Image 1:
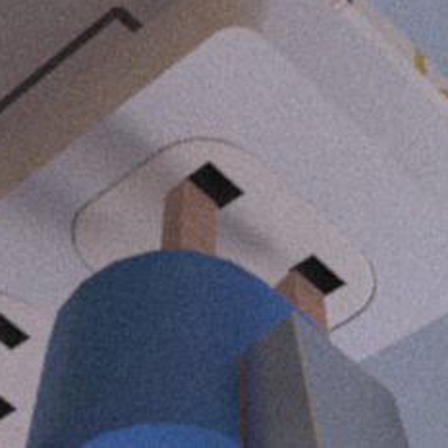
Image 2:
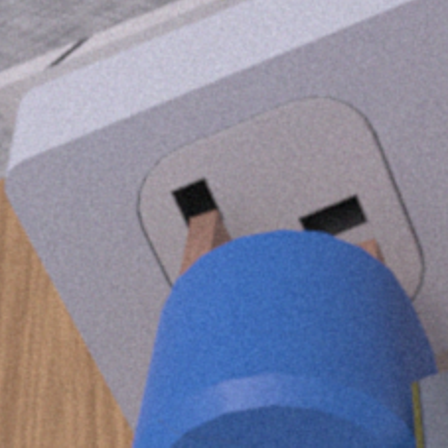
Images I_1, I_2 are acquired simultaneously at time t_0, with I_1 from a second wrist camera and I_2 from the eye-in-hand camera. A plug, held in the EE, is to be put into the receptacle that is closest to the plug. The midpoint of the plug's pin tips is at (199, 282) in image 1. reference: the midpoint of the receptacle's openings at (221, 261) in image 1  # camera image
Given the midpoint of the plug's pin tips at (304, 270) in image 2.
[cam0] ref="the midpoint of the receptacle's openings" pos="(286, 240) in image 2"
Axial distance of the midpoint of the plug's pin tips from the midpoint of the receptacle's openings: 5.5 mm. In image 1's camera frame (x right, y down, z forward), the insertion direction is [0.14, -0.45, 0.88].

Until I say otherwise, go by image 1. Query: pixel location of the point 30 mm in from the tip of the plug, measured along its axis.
(194, 439)
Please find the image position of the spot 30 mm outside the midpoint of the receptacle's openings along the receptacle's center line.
(188, 429)
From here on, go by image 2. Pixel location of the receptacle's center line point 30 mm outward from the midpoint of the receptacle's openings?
(320, 373)
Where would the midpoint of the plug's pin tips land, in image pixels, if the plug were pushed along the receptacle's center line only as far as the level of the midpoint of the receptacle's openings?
(298, 249)
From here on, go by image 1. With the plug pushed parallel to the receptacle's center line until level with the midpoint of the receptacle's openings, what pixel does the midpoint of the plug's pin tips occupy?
(205, 255)
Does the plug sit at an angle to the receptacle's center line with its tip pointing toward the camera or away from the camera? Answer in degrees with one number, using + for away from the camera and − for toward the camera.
8.6
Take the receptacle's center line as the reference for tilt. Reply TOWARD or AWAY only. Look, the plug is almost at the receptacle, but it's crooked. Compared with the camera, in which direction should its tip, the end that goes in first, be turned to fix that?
TOWARD
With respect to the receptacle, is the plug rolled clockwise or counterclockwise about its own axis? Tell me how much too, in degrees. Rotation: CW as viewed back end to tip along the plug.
counterclockwise, 1.2 degrees
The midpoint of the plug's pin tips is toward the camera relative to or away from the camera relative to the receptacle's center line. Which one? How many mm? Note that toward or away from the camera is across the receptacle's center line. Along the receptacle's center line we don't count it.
toward, 0.5 mm
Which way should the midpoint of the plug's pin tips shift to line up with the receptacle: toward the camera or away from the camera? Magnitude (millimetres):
away, 0.5 mm
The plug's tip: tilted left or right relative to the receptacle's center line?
left
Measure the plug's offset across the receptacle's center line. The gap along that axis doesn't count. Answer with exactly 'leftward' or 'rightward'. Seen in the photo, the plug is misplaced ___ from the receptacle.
leftward
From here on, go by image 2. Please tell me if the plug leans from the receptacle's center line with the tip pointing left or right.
right
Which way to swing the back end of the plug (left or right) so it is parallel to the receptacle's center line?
right
